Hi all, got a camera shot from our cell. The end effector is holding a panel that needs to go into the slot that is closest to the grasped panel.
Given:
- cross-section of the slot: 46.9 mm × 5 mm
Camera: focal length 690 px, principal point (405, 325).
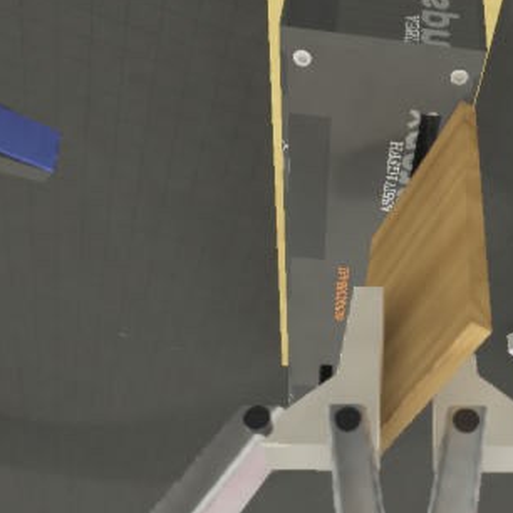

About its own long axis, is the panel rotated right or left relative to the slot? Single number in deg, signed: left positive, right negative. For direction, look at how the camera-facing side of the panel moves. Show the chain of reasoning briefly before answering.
Across its leading end, its midline runs from (413, 174) to (426, 181)
Matched to the slot, that would run from (412, 176) to (426, 178)
So it's rolled about 22° right
So: -22

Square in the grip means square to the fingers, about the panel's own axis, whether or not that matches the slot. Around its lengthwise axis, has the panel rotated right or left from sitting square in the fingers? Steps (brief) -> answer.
Across its leading end, its midline runs from (413, 174) to (426, 181)
Square in the fingers, that would run from (412, 177) to (427, 178)
So it's rolled about 29° right
So: Right

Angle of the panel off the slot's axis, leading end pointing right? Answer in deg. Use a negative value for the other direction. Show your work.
Leading end at (419, 177)
50 mm back along its center line: (413, 305)
If it were straight, that would be at (418, 345)
The difference has a component of 5.5 px left
At about 4.81 px/mm, that's 5.5 / 4.81 = 1.1 mm
Its tail end leans asin(1.1 / 50) = 1° that way, so its leading end points right
So: 1

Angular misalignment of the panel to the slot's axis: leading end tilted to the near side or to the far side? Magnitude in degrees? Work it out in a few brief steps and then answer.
Leading end at (419, 177)
50 mm back along its center line: (413, 305)
If it were straight, that would be at (418, 345)
The difference has a component of 33.4 px to the near side
At about 2.63 px/mm, that's 33.4 / 2.63 = 12.7 mm
Its tail end leans asin(12.7 / 50) = 15° that way, so its leading end points to the far side
So: 15° to the far side

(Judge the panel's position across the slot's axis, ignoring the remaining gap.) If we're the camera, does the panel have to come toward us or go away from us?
away from us

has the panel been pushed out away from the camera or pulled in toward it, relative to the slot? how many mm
pulled in toward the camera, 10.3 mm

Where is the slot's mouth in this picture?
(417, 184)

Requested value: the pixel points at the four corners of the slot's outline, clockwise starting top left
(421, 115), (441, 117), (414, 240), (398, 239)

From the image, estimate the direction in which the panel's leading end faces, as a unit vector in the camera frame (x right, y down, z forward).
[0.04, -0.67, 0.74]

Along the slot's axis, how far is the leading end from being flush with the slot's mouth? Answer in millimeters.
7.8 mm

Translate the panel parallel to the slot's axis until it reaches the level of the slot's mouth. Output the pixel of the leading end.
(419, 156)

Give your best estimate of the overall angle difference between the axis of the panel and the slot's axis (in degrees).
15
